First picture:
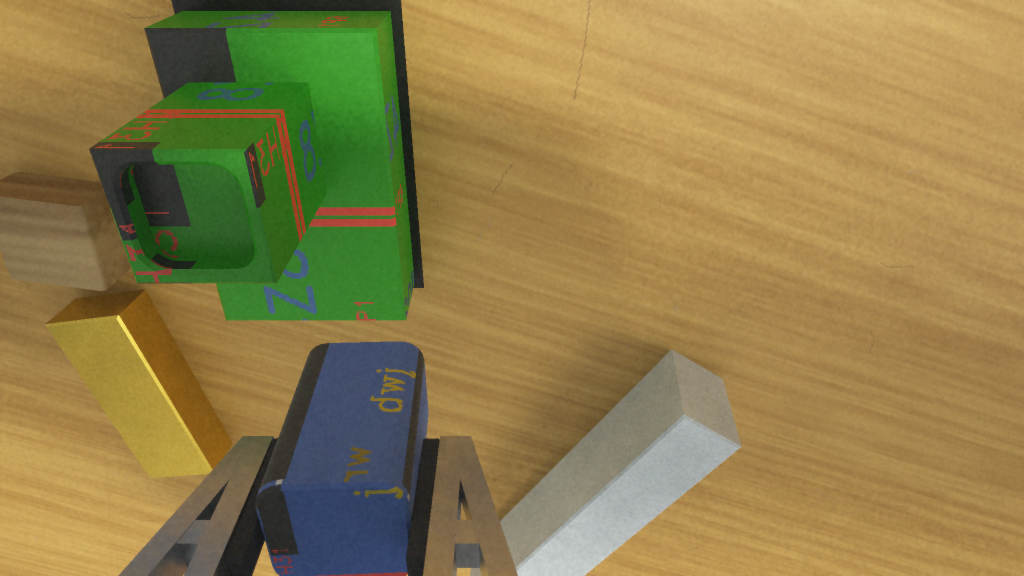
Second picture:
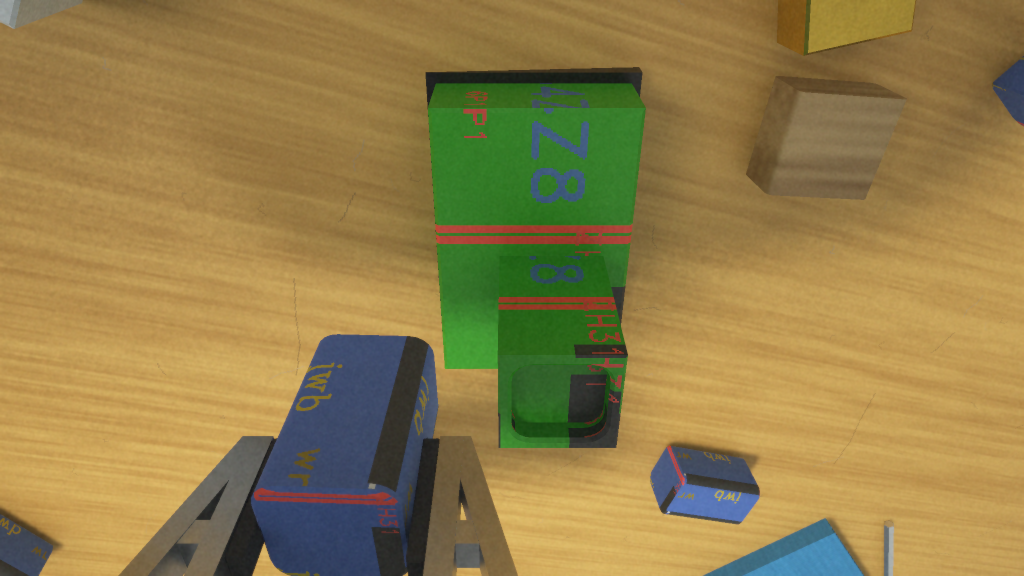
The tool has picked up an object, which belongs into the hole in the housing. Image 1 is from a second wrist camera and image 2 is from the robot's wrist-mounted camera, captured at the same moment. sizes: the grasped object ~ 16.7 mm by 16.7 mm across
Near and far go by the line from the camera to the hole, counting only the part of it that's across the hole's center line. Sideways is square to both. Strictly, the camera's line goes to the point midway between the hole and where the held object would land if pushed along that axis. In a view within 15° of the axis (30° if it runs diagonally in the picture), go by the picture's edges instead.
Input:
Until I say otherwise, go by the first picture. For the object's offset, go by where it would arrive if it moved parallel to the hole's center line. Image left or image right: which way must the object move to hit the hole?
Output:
Image left
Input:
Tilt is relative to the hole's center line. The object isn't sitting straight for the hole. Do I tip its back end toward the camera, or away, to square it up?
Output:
Away
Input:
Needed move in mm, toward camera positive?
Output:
1.4 mm
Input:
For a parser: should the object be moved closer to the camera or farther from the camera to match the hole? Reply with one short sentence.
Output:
It should be moved closer to the camera.
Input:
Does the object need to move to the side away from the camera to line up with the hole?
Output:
No
